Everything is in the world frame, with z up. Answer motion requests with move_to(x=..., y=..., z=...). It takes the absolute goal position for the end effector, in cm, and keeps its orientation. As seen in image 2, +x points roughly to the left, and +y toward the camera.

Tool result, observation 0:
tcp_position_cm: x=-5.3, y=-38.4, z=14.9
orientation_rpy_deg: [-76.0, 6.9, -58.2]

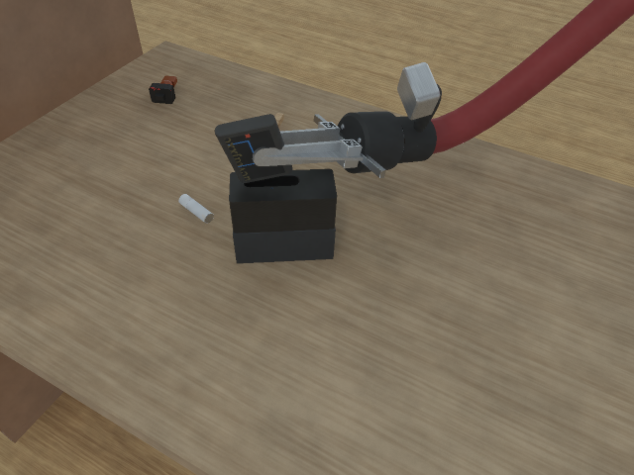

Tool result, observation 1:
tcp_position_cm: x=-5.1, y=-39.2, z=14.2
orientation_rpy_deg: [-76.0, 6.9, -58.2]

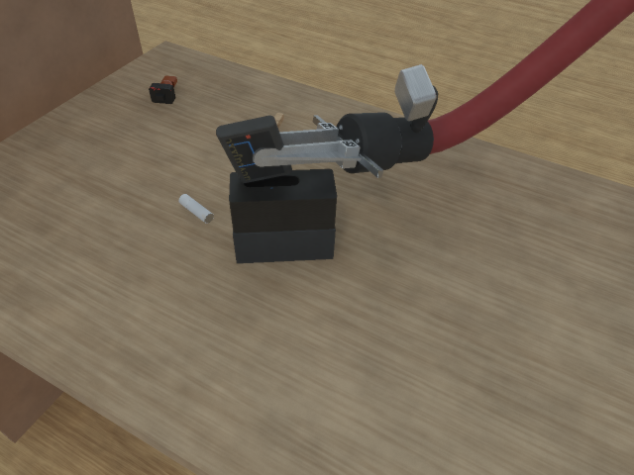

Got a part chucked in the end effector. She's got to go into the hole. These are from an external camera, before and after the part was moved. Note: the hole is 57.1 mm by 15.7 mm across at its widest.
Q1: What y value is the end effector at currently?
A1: -39.2

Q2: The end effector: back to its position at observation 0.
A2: move_to(x=-5.3, y=-38.4, z=14.9)
